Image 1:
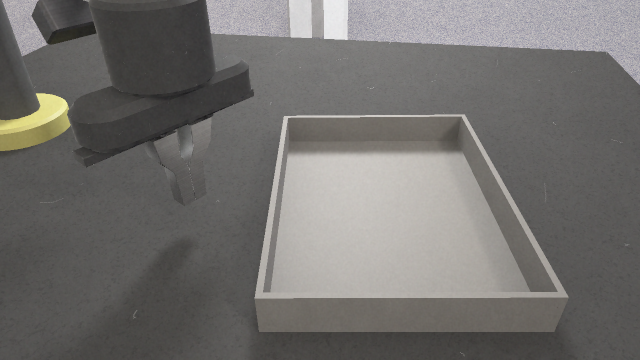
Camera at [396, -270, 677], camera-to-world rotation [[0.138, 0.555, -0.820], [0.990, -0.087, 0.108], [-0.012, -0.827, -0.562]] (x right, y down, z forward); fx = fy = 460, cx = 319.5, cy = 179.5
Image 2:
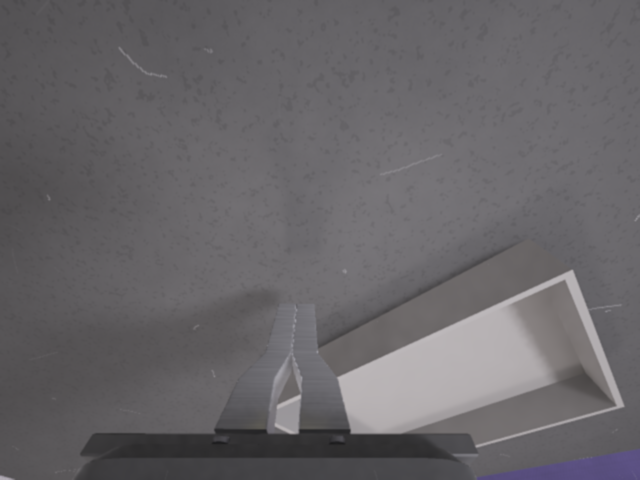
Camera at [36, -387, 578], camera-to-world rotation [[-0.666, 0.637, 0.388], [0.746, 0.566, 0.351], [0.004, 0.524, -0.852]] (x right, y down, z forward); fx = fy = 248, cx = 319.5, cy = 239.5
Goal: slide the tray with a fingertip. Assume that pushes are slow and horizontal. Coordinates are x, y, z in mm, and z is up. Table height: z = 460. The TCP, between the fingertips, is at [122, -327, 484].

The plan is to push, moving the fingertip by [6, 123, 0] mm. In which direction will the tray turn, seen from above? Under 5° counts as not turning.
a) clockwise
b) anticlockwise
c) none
c

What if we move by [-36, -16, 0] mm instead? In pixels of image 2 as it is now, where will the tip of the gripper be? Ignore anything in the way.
[319, 256]
